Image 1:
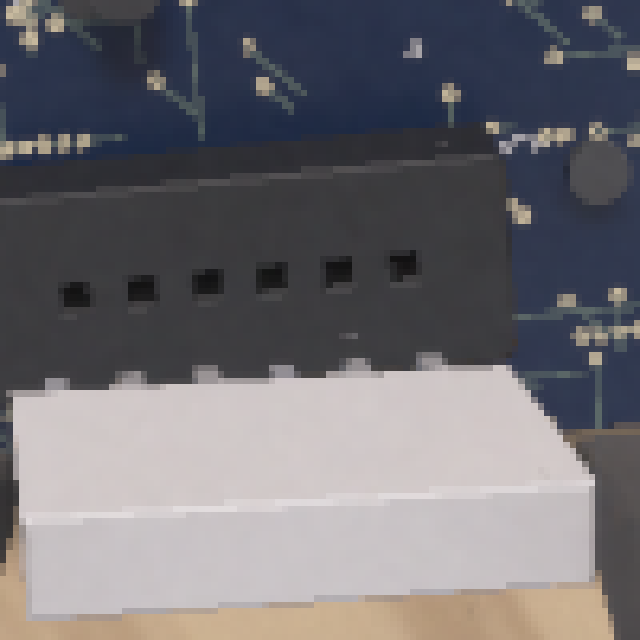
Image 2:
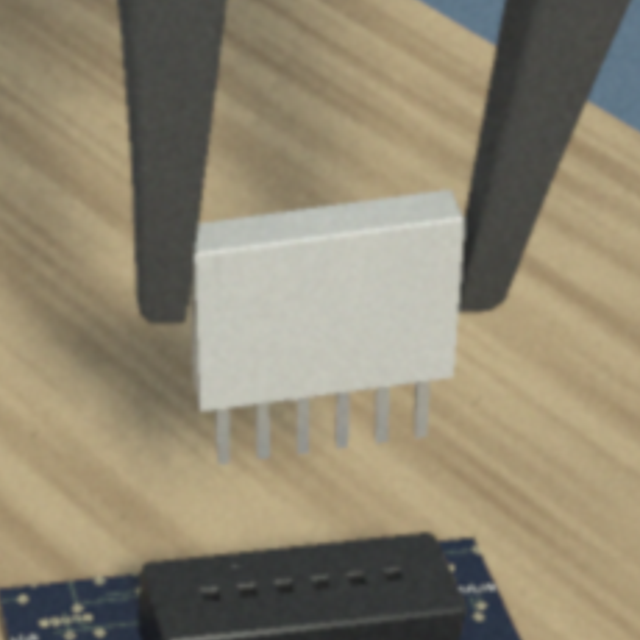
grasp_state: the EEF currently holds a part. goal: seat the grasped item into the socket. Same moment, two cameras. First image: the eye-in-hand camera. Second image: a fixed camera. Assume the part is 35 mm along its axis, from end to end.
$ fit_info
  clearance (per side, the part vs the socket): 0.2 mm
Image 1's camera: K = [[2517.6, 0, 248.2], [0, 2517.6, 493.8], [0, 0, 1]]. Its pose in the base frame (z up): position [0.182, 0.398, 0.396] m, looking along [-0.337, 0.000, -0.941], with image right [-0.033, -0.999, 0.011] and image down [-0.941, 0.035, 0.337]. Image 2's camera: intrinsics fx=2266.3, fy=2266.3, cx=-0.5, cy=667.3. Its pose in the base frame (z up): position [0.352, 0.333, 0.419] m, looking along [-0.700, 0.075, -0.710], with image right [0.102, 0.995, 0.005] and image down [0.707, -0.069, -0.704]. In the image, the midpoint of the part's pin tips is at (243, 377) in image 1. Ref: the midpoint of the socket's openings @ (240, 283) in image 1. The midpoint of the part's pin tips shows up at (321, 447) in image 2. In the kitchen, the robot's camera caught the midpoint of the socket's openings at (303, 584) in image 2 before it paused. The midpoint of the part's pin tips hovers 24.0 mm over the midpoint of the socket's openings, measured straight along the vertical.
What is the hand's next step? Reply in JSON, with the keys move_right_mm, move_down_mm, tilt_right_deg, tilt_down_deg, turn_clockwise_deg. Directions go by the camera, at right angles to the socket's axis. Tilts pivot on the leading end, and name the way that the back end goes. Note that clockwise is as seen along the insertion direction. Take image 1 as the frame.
{"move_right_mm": 0.0, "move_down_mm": -0.1, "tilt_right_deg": -6, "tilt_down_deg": 1, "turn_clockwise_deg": -4}

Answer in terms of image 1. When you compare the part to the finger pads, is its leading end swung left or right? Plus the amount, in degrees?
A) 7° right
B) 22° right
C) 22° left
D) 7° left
D

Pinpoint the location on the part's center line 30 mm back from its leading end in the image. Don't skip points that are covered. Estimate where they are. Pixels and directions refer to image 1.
(301, 522)

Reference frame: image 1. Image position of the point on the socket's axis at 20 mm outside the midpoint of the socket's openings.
(242, 358)

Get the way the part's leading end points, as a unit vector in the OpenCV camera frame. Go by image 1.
[-0.11, -0.32, 0.94]

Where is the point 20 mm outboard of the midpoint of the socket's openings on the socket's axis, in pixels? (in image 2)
(318, 471)

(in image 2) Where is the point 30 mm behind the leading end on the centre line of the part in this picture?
(324, 256)

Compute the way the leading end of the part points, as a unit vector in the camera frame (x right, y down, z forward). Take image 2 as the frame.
[0.09, 0.68, 0.73]

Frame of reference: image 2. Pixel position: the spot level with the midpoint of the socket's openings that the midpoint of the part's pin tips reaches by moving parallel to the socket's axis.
(302, 583)

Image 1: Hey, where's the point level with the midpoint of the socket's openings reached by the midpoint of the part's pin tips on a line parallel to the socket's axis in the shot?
(240, 285)

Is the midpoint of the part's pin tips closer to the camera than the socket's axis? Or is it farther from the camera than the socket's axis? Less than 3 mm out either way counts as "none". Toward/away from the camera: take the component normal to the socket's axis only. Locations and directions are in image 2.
none
